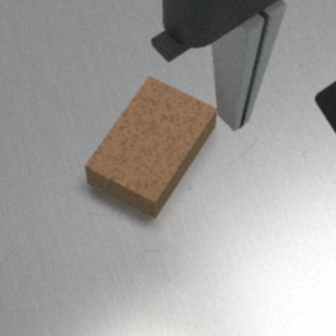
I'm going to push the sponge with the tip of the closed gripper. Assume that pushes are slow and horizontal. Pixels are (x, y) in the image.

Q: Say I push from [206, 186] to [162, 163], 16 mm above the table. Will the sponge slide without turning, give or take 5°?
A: No.

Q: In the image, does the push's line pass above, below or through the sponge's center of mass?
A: Below it

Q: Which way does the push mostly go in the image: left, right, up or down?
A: left
